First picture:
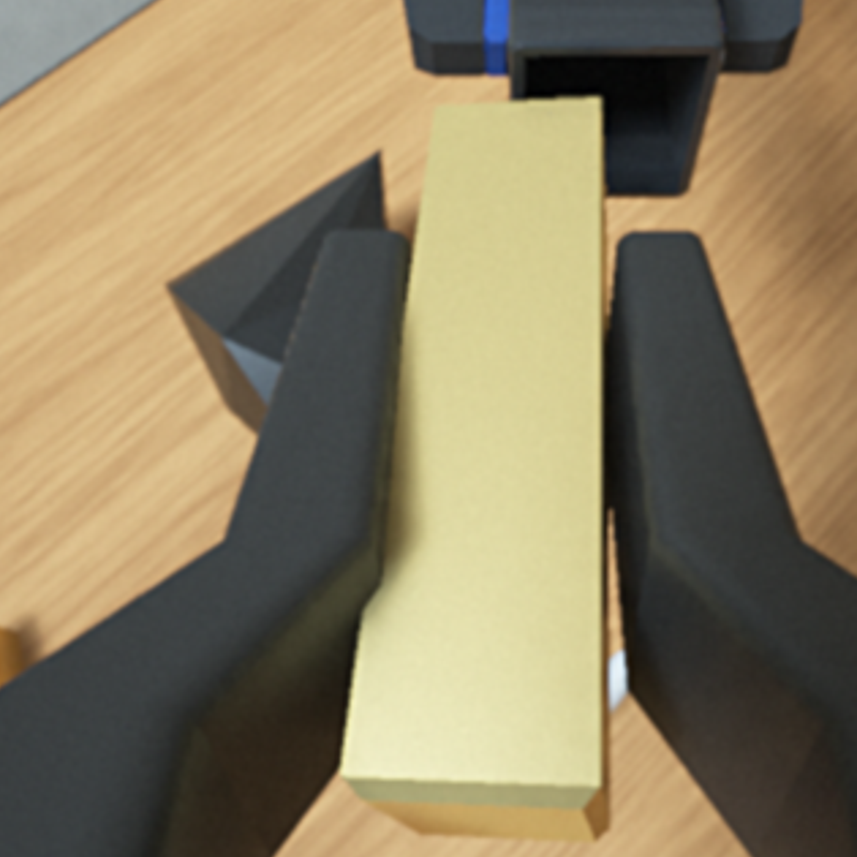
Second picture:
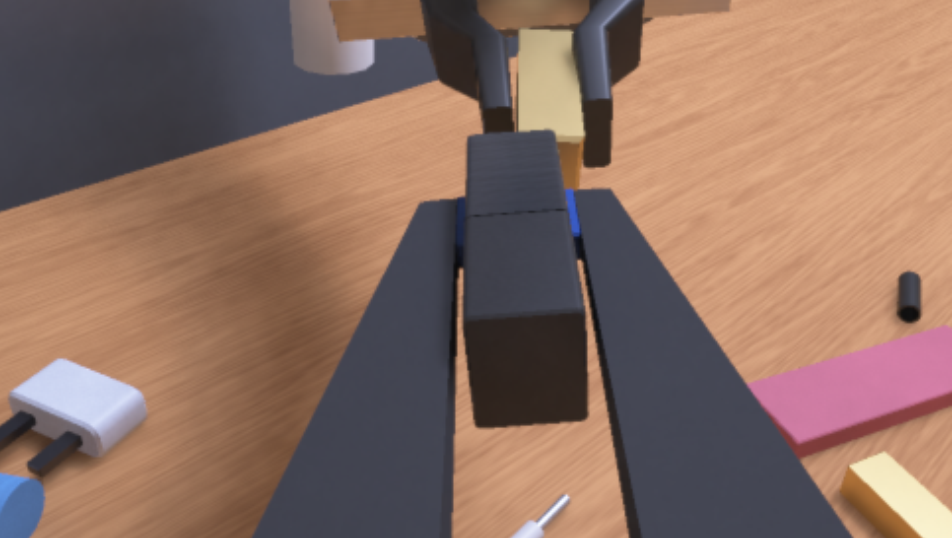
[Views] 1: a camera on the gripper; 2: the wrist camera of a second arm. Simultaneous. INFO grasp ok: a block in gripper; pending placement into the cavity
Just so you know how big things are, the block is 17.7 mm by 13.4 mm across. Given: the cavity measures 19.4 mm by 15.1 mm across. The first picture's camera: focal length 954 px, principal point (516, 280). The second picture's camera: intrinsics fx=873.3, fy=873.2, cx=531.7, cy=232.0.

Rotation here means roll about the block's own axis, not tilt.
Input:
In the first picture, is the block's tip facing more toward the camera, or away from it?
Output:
away
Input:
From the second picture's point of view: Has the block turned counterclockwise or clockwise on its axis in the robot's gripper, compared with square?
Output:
clockwise
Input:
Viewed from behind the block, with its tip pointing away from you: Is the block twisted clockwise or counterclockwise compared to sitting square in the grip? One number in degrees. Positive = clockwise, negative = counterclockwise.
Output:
-6
